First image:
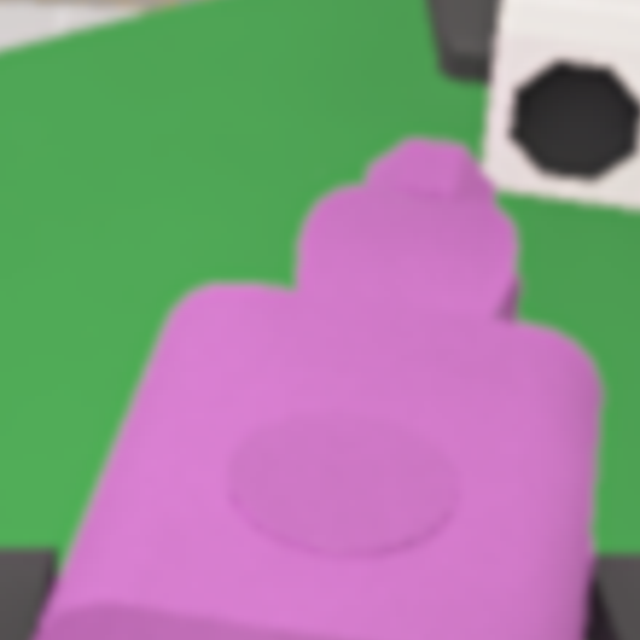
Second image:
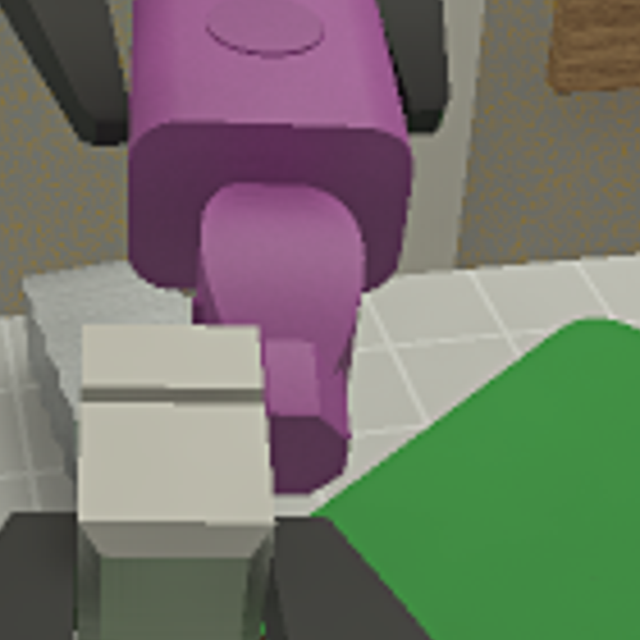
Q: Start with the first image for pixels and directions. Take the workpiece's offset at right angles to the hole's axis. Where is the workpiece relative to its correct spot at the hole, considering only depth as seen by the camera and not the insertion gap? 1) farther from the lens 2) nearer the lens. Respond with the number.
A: 1

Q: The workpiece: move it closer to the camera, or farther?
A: Closer

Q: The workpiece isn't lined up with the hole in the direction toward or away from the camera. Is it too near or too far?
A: Too far

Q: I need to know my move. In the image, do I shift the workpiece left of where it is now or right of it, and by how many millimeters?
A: Right of it, 11 mm

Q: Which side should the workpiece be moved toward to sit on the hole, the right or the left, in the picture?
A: right
